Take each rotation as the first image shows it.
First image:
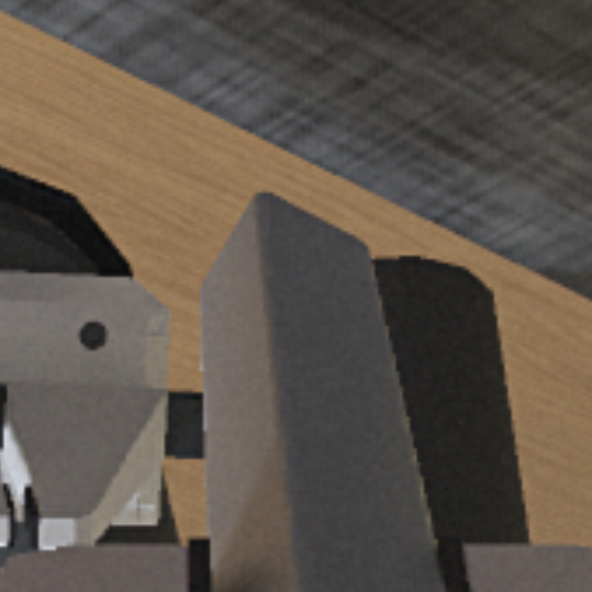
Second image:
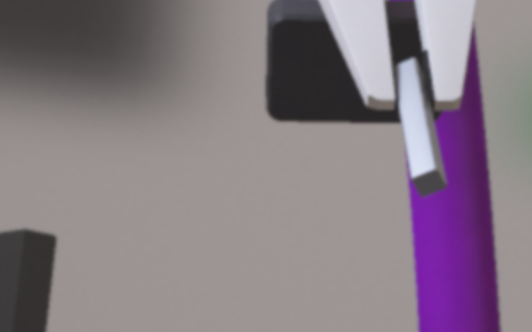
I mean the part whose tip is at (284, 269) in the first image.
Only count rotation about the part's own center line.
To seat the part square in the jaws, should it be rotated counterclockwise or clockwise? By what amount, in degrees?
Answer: 29 degrees counterclockwise
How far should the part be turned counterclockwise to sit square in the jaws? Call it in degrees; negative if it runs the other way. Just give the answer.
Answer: +29
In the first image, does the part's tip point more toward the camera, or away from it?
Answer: away
